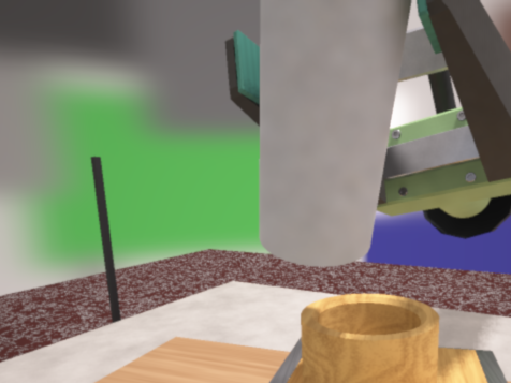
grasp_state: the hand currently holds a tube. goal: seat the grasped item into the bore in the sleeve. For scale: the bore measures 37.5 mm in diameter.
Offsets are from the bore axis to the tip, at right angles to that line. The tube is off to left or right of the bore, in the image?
Left
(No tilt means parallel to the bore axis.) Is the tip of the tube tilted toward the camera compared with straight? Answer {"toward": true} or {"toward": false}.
{"toward": false}
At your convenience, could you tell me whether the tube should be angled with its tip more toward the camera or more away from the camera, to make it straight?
Toward
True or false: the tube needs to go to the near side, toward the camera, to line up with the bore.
False
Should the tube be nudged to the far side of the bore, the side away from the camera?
Yes
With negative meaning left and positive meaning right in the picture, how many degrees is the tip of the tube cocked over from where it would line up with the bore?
-7°
